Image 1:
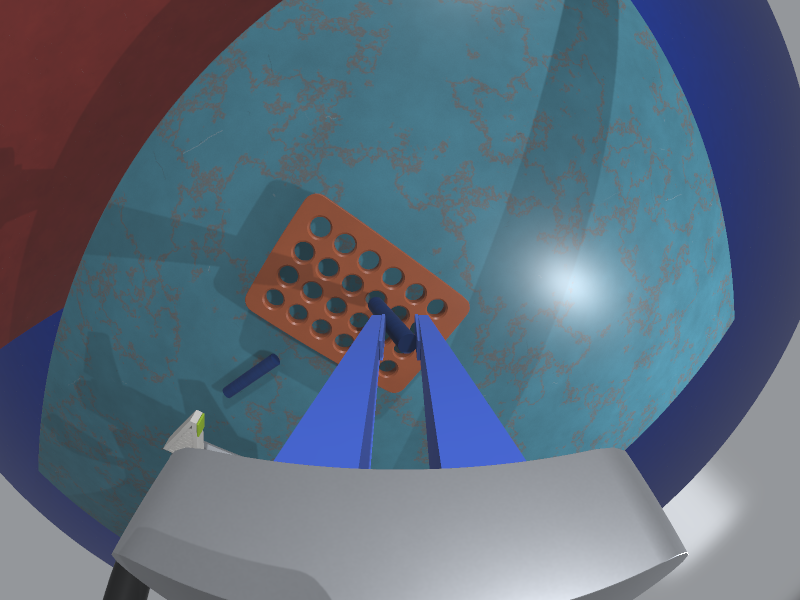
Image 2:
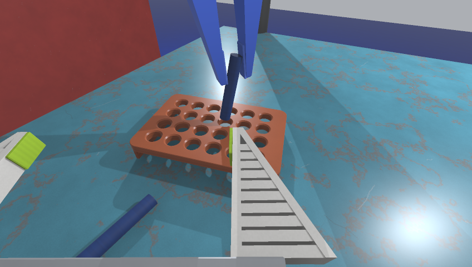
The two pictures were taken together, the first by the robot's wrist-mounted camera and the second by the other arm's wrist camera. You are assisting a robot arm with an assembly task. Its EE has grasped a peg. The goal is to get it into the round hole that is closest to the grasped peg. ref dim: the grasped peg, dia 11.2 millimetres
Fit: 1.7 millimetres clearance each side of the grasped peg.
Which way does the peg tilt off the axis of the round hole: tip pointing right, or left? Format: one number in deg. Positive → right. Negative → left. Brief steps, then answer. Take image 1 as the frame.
Tip at (375, 304)
50 mm back along its center line: (398, 332)
If it were straight, that would be at (381, 336)
The difference has a component of 17.5 px right
At about 1.8 px/mm, that's 17.5 / 1.8 = 9.7 mm
Its tail end leans asin(9.7 / 50) = 11° that way, so its tip points left
=> -11
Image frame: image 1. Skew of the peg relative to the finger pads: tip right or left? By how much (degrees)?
left, 19°
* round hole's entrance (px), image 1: (375, 301)
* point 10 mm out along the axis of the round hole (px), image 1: (376, 306)
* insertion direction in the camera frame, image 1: [-0.14, -0.34, 0.93]
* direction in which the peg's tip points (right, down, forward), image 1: [-0.32, -0.30, 0.90]
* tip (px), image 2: (224, 117)
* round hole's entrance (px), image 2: (225, 121)
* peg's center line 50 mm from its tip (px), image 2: (233, 72)
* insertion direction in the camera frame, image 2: [-0.02, 0.75, 0.67]
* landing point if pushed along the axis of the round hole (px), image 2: (225, 122)
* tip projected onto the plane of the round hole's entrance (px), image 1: (375, 301)
